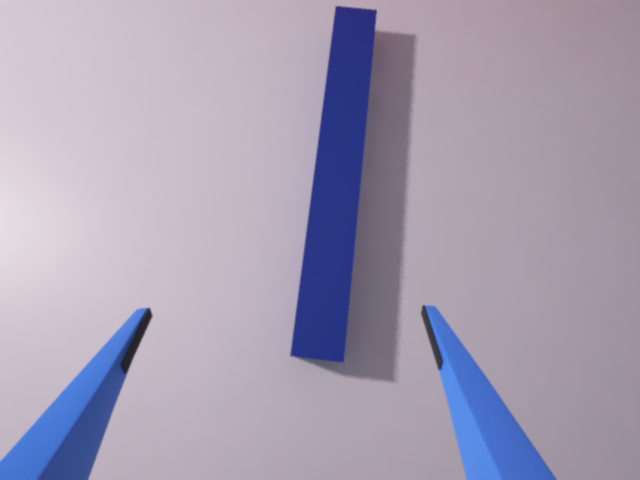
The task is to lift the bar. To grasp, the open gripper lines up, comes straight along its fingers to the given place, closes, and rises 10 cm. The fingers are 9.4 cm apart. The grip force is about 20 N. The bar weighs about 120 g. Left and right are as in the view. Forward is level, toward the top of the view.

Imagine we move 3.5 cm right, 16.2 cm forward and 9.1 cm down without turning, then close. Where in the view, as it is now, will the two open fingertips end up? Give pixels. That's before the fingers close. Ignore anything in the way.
[283, 82] and [422, 82]

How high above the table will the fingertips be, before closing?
0.6 cm

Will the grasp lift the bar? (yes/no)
yes

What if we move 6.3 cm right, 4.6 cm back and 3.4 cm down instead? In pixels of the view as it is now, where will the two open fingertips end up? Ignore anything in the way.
[331, 436] and [565, 433]

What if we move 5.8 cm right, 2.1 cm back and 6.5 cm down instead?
[318, 369] and [510, 367]

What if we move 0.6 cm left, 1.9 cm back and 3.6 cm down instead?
[165, 366] and [389, 364]

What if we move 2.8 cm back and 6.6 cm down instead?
[198, 384] and [391, 382]

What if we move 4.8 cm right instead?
[289, 311] and [557, 309]

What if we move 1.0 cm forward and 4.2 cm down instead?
[190, 299] and [396, 297]
